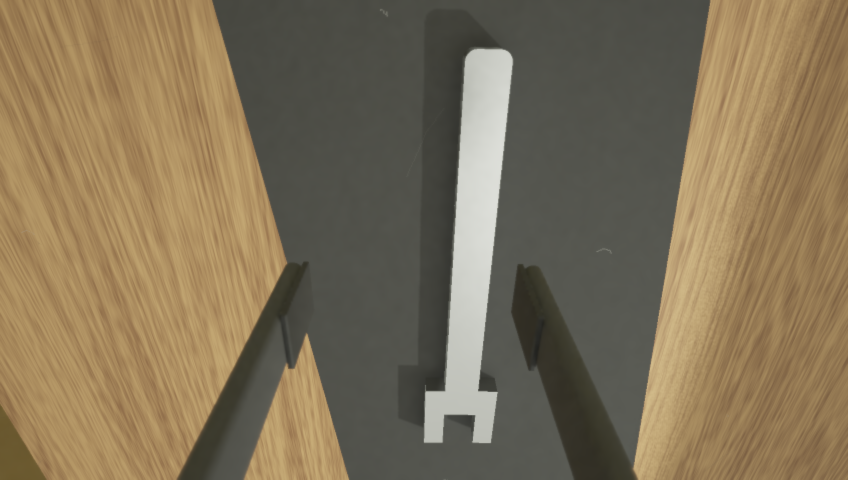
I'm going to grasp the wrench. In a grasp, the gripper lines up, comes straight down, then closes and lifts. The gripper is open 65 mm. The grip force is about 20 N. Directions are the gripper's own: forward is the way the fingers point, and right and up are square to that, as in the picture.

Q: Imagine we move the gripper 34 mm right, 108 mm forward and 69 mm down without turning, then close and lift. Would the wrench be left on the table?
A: No
